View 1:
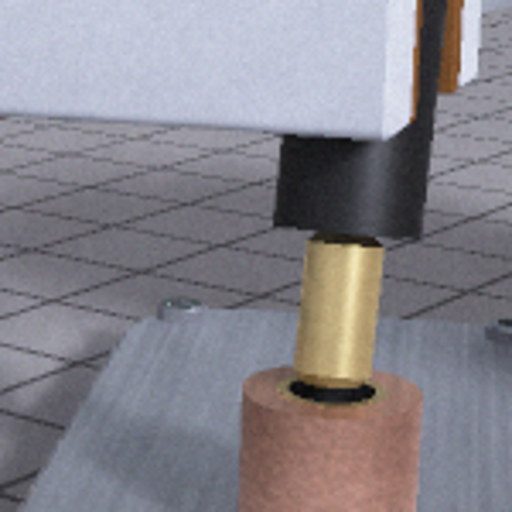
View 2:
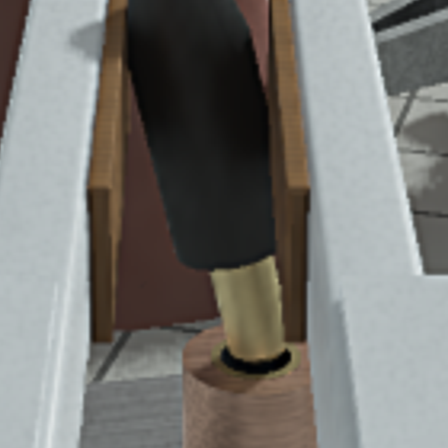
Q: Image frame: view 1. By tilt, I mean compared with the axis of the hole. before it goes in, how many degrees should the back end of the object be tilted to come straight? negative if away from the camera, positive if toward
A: +12.3°

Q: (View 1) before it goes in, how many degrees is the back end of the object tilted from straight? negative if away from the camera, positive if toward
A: -12.3°

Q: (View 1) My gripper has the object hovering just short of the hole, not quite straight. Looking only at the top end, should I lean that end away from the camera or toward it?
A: Toward the camera.

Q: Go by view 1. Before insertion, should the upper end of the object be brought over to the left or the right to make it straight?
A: left

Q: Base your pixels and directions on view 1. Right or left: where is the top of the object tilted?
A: right
